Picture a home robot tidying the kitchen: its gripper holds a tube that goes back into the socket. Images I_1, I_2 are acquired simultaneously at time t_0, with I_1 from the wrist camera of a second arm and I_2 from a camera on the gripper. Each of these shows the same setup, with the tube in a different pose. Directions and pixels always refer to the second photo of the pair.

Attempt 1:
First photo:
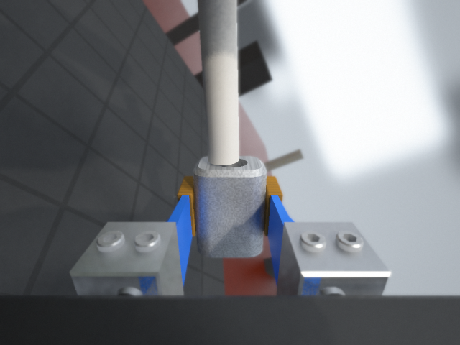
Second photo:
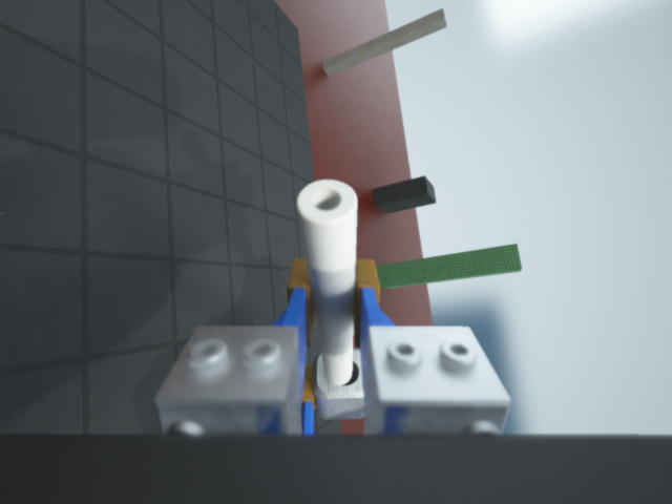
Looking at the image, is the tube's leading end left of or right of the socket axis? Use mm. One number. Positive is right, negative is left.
-2.9
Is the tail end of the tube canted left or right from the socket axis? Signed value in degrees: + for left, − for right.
1
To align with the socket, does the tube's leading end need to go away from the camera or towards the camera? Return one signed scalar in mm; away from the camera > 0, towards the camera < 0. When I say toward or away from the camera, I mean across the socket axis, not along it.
0.4
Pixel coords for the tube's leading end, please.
[338, 371]
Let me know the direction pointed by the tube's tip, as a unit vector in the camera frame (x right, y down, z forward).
[0.03, 0.58, 0.81]

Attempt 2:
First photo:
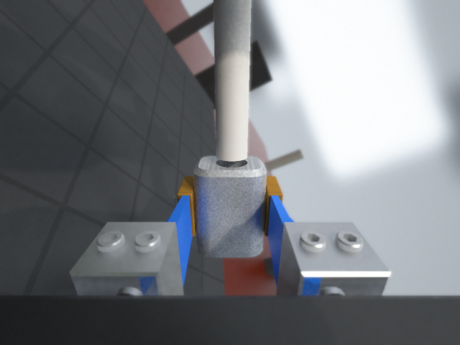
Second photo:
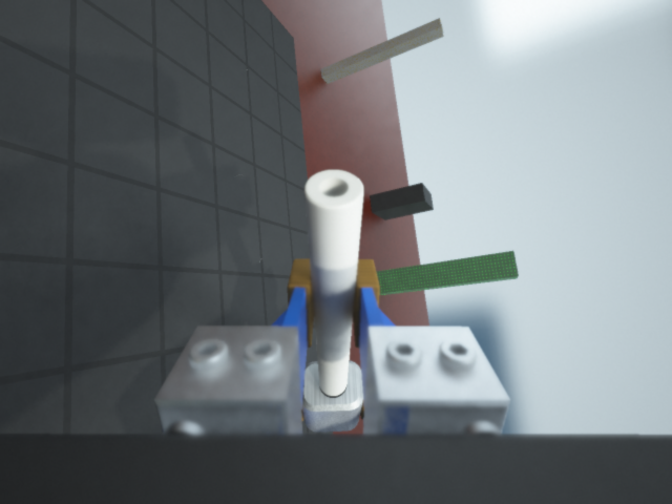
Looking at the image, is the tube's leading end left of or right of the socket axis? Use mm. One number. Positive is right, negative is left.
0.0
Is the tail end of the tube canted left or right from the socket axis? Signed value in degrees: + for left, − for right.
0
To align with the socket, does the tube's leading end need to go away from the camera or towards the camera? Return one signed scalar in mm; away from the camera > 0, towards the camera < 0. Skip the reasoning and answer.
0.0
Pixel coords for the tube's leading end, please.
[333, 381]
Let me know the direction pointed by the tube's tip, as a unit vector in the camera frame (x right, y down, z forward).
[-0.01, 0.64, 0.77]

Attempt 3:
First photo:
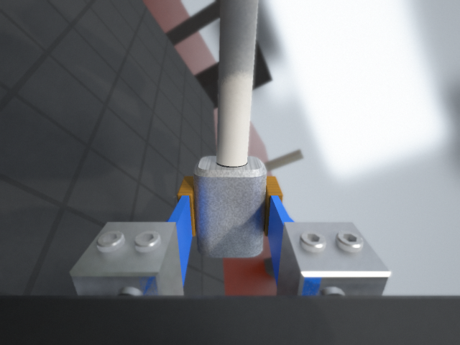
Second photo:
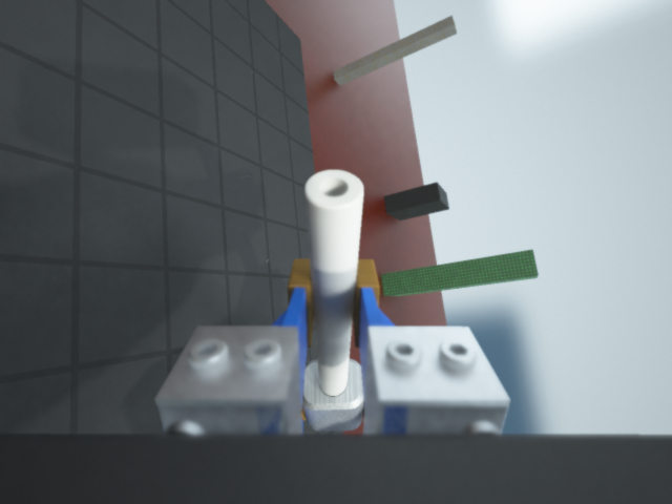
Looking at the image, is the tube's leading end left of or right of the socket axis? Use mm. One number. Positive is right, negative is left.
0.0
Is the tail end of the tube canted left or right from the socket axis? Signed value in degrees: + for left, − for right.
-2
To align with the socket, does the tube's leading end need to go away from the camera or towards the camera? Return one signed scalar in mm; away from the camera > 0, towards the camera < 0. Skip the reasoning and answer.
-0.1
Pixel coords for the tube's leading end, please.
[333, 381]
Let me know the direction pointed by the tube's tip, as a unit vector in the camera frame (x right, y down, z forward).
[-0.01, 0.64, 0.77]

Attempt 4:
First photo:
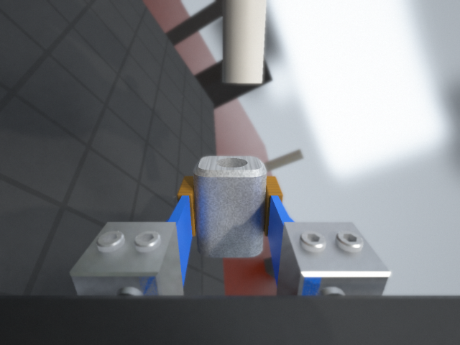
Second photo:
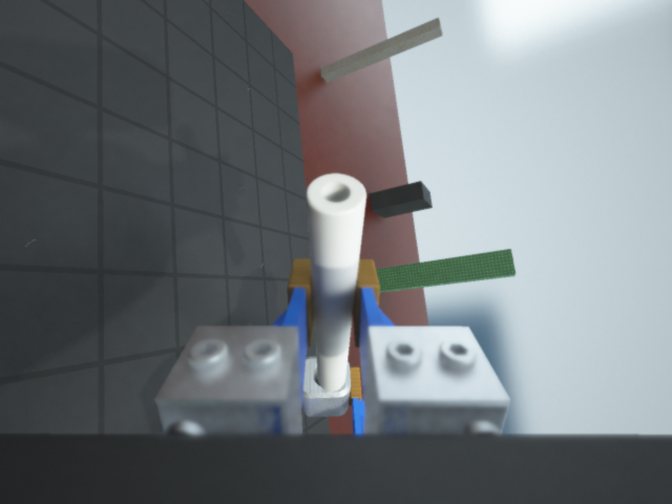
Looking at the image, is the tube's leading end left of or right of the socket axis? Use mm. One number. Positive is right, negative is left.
2.8
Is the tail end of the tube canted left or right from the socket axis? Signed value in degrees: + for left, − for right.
-1
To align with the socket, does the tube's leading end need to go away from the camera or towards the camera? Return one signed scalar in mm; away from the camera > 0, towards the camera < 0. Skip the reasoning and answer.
11.1
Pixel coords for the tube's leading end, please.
[331, 377]
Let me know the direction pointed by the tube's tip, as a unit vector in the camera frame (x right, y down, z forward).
[-0.02, 0.62, 0.79]
